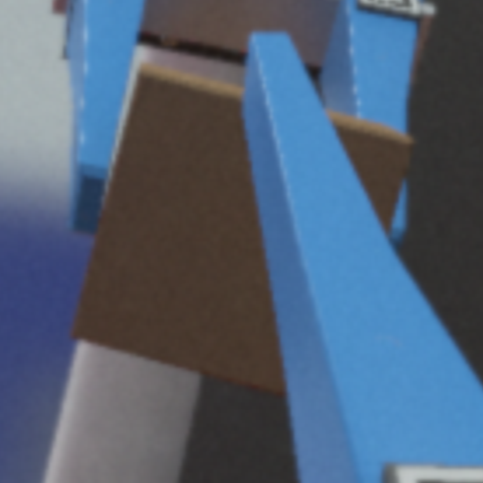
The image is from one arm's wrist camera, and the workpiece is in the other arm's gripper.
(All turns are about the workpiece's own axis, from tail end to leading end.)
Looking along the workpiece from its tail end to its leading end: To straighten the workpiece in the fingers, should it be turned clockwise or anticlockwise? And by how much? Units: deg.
Clockwise, 3 degrees

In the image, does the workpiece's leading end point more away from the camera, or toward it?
Toward
